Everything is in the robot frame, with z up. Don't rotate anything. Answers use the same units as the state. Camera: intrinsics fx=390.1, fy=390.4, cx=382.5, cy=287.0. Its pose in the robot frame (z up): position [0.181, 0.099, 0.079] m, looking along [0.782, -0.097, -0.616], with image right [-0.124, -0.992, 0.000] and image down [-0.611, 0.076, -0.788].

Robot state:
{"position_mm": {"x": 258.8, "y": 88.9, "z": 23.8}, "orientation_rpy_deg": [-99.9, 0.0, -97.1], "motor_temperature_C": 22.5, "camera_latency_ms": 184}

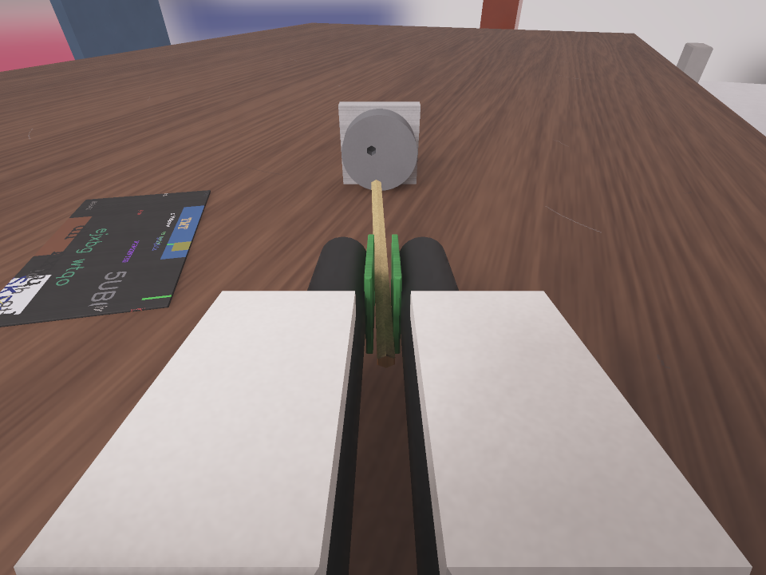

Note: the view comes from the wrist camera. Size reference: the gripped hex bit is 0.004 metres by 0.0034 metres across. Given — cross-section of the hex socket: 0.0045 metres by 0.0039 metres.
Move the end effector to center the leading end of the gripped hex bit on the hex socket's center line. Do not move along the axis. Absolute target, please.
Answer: {"x": 259.1, "y": 91.6, "z": 21.9}
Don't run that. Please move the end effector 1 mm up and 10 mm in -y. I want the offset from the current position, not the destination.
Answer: {"x": 0.0, "y": -10.0, "z": 1.0}
